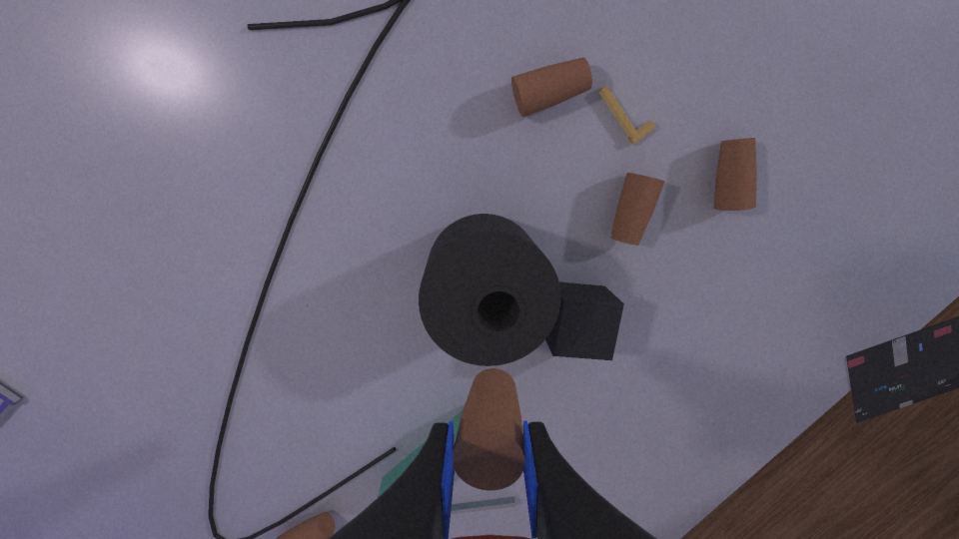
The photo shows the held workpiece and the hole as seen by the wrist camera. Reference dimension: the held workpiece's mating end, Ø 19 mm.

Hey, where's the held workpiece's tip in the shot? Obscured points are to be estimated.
[493, 387]

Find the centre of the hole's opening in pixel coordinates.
[498, 311]

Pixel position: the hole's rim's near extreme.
[494, 291]

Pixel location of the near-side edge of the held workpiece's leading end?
[490, 368]

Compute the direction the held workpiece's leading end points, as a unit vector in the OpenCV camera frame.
[0.08, -0.28, 0.96]

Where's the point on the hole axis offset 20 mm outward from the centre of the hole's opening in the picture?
[502, 329]

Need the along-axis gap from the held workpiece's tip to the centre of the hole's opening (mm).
47.8

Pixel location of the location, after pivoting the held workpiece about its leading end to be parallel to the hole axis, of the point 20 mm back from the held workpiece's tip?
[498, 422]

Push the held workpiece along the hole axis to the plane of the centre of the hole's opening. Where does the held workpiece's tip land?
[485, 332]

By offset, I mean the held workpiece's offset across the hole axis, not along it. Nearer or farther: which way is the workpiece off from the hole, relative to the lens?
Farther

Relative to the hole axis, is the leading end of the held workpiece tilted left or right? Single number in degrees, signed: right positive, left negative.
7
